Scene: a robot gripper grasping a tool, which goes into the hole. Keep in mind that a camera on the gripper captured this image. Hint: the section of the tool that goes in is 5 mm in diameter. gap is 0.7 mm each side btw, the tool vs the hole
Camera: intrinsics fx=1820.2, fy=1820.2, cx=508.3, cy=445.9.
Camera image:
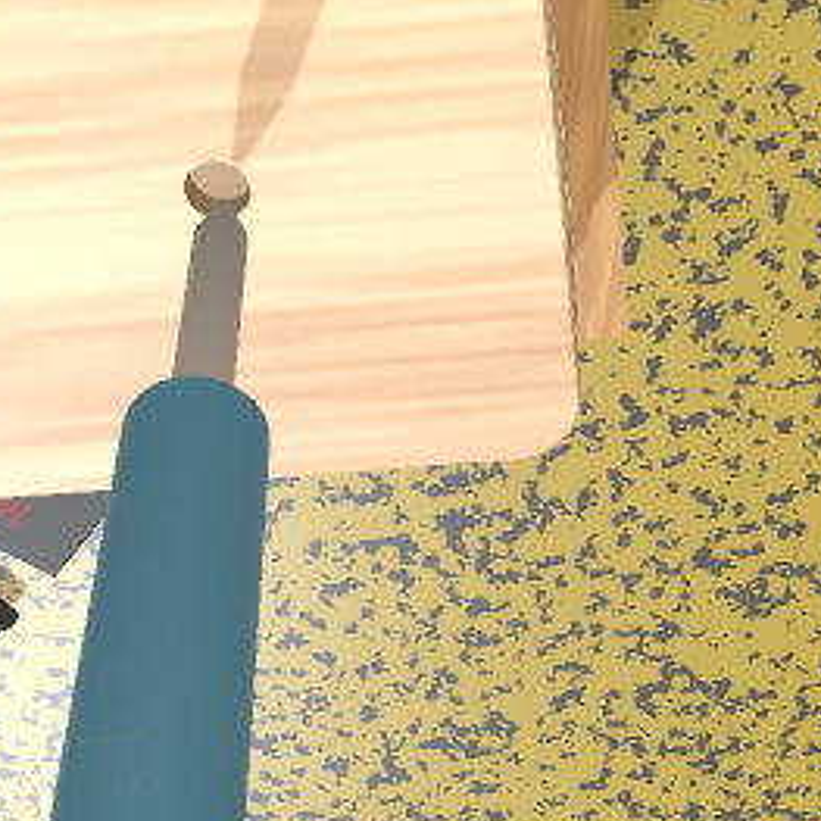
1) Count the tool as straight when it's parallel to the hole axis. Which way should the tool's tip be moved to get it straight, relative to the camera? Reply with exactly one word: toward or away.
toward
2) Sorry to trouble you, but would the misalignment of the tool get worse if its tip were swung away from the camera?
Yes
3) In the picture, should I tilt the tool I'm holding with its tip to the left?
No
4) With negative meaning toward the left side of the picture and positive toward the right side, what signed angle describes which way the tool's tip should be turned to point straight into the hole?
+3°
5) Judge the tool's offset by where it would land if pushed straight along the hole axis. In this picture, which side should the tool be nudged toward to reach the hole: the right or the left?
It should be nudged toward the left.
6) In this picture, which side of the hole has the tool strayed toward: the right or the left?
It has strayed toward the right.
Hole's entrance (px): (217, 190)
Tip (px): (225, 201)
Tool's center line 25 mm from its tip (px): (208, 339)
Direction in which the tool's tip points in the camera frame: [-0.07, -0.57, 0.82]
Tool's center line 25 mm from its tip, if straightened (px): (189, 353)
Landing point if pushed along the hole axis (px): (227, 191)
